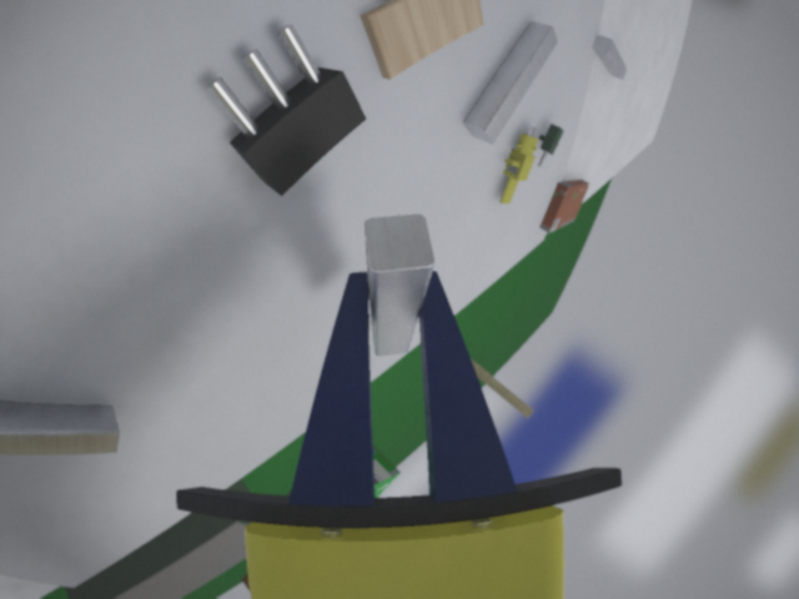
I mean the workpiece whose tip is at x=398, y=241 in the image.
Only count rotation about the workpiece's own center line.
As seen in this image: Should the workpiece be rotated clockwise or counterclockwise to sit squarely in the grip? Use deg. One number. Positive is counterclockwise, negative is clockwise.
-6

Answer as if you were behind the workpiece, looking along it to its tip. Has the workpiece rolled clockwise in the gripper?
yes

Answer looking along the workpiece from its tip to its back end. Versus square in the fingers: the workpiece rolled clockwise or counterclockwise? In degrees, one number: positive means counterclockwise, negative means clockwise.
6

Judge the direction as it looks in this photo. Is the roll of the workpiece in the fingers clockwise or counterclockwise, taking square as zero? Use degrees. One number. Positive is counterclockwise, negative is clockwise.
6
